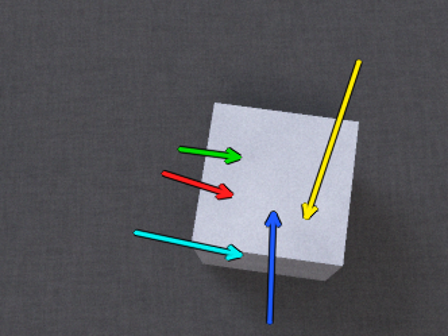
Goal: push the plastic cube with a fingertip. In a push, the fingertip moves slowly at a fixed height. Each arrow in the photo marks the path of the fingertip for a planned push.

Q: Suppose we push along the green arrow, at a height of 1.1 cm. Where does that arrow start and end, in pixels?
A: From (180, 149) to (238, 157)

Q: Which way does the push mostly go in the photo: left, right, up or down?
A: right

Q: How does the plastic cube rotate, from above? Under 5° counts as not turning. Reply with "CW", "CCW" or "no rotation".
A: CW
